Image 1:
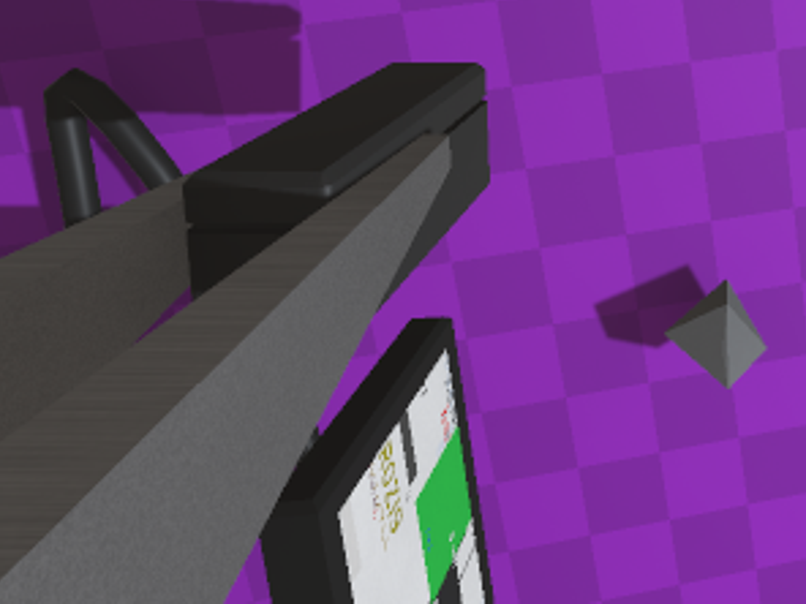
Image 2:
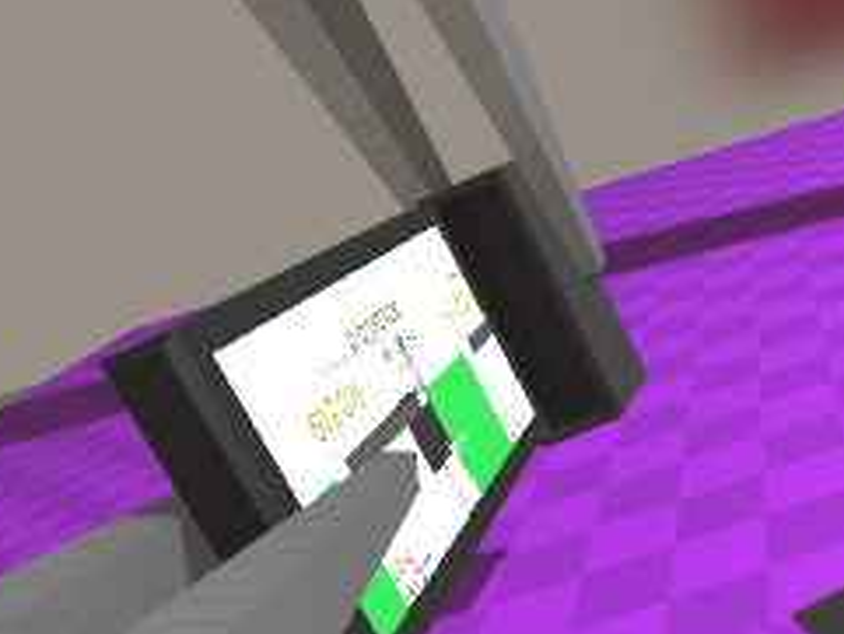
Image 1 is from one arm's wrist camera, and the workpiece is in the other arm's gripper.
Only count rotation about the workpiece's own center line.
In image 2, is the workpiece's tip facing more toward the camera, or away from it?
away

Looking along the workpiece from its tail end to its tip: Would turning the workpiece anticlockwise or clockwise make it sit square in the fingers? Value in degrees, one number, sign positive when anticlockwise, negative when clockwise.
-23

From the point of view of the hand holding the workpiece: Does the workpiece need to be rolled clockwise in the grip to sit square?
yes

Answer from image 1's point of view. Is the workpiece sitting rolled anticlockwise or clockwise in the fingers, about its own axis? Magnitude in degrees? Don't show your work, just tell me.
clockwise, 23°
